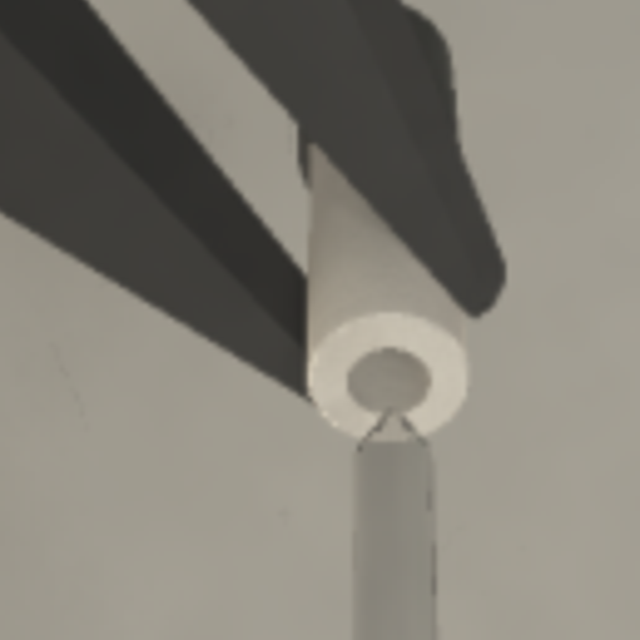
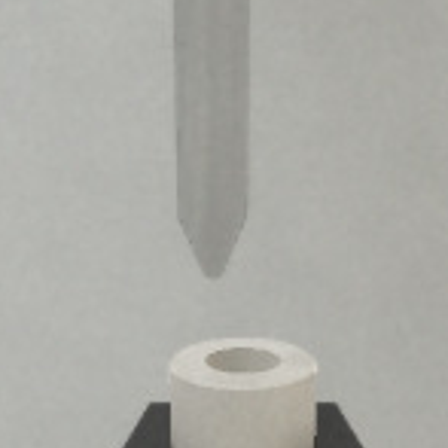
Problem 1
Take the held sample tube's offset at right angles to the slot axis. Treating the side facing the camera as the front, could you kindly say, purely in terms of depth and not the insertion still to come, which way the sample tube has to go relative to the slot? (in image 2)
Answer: Toward the back

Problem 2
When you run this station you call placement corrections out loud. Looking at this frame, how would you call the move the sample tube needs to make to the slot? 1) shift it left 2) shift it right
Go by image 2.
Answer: 2

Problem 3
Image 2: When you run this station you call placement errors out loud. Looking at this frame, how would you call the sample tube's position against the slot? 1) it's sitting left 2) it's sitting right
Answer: 1
